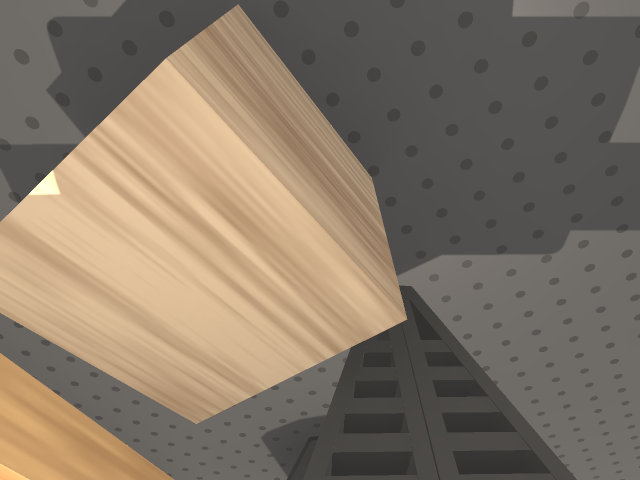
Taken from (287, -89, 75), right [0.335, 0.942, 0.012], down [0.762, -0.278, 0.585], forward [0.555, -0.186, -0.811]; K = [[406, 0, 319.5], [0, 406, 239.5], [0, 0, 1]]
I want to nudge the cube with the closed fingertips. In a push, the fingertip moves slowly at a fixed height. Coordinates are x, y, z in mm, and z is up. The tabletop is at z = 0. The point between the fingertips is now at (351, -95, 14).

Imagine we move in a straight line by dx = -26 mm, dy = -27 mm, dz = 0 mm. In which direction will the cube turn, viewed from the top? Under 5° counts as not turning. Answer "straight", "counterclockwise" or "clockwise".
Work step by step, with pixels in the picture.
The push goes from (388, 309) to (217, 253).
In the picture, it goes mostly left.
The center of mass is at (217, 214). Projected to the push's height, it's at (223, 196).
The push's line passes below the center of mass.
Pushing left, below the center of mass, turns it clockwise.
Answer: clockwise

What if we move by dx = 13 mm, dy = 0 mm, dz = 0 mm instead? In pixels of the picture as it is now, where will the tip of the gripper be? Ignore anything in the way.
(404, 346)

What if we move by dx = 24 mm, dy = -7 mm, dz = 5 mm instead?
(388, 398)
